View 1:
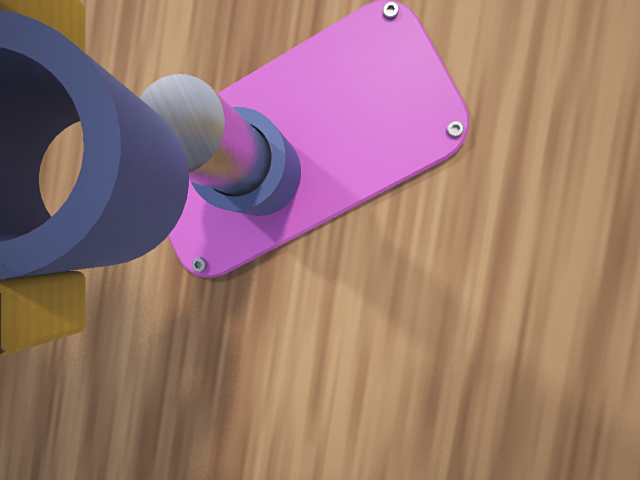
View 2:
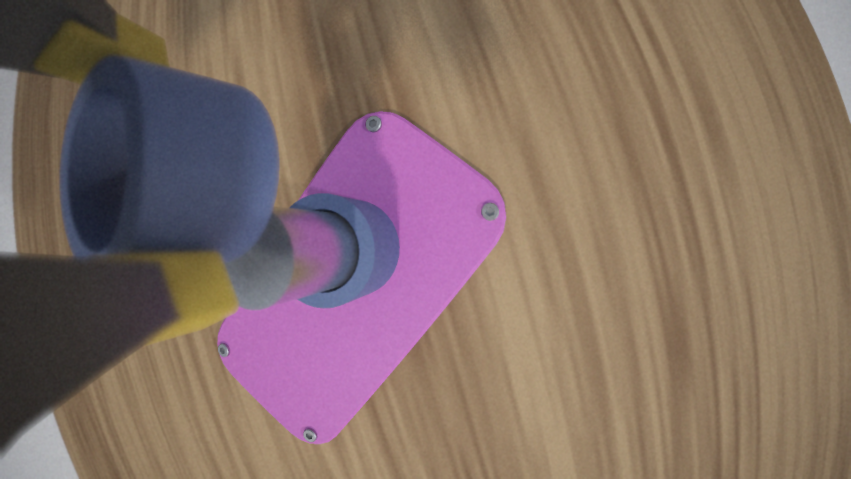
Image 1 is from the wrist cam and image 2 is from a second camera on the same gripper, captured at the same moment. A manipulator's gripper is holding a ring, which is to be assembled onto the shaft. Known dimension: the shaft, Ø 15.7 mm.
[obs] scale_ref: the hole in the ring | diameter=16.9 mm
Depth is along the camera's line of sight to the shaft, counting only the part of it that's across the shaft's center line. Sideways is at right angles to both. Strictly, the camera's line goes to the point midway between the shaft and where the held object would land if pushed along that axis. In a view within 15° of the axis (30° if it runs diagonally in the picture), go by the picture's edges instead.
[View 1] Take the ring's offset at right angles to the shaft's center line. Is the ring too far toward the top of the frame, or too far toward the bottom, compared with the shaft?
Too far toward the bottom

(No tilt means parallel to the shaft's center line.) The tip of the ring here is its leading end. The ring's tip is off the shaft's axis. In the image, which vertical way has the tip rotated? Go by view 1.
Down

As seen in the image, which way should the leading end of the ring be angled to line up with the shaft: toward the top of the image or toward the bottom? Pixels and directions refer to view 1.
top

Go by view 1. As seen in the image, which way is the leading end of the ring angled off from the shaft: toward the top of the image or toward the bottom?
bottom

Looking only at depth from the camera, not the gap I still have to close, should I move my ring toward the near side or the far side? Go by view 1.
Toward the near side.

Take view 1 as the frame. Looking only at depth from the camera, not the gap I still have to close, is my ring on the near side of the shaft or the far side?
It's on the far side.

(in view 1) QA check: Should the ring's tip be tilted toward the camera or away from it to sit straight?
The tip should be tilted 9° toward the camera.

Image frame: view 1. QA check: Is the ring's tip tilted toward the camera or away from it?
The tip is tilted 9° away from the camera.
